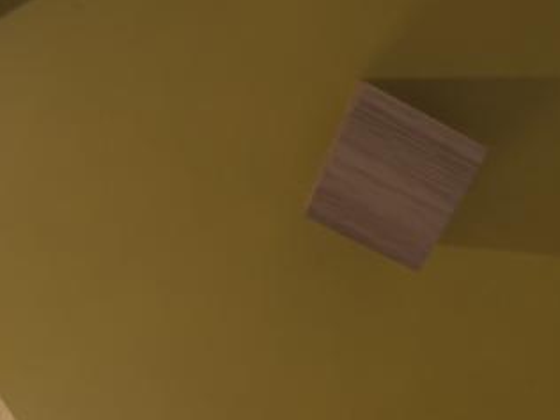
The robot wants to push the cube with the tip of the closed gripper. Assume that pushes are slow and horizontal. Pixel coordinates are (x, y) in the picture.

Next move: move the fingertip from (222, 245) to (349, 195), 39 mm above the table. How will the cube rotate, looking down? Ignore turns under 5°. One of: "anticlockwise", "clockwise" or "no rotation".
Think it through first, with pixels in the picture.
In the picture, it goes mostly right.
The center of mass is at (387, 173). Projected to the push's height, it's at (391, 178).
The push's line passes through the center of mass.
Pushing right, through the center of mass, slides it with almost no turn.
Answer: no rotation
